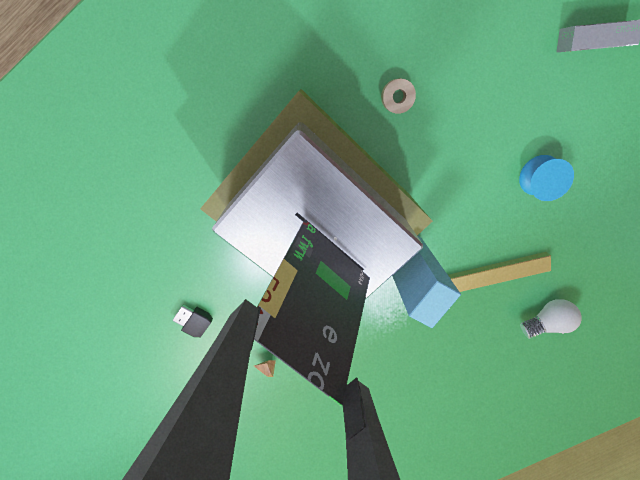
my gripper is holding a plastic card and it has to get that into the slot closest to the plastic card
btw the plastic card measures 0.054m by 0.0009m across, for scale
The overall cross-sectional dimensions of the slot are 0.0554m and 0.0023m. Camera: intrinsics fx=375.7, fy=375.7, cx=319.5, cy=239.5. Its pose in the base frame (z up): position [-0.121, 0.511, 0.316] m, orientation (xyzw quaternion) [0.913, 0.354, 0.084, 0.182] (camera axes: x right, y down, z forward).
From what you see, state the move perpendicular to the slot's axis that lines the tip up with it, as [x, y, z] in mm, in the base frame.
[-4.9, -0.8, 0.0]

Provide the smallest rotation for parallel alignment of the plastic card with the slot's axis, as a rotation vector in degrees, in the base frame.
[-19, 3, 0]

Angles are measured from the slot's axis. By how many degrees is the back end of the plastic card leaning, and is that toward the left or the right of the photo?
17°, toward the left.

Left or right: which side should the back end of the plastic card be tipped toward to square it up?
Right

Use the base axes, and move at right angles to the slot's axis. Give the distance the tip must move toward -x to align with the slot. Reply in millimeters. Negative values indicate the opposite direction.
5

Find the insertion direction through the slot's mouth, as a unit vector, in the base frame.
[0.00, 0.00, -1.00]

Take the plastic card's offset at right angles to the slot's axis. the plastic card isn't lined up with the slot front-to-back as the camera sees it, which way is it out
back, away from the camera

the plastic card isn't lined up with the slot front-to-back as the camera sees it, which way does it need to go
forward, toward the camera

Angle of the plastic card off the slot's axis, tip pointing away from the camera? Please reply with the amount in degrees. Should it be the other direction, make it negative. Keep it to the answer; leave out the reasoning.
-10

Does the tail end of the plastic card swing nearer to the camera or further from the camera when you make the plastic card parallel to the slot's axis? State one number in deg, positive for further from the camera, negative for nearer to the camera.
-10
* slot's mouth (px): (330, 242)
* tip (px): (338, 249)
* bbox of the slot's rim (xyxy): [294, 212, 364, 271]
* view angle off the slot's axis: 24°
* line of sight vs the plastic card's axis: 38°
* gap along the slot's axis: 3 mm
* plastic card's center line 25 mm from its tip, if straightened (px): (341, 268)
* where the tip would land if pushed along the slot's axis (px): (337, 247)
